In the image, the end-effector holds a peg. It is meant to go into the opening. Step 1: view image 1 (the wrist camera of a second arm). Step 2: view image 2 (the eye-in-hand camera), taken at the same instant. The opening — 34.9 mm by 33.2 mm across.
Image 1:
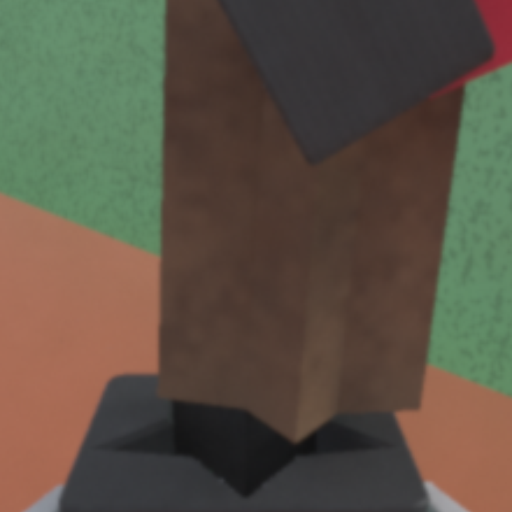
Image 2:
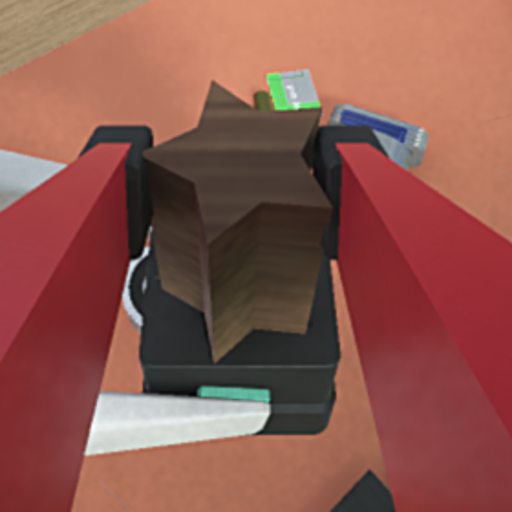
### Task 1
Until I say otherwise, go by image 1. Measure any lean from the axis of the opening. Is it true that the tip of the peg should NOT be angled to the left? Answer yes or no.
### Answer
yes
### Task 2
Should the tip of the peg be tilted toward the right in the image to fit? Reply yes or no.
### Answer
yes
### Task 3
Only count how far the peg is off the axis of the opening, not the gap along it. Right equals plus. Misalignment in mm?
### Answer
5.5 mm
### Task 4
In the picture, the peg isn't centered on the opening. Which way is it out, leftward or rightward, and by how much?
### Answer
Rightward, 5.5 mm
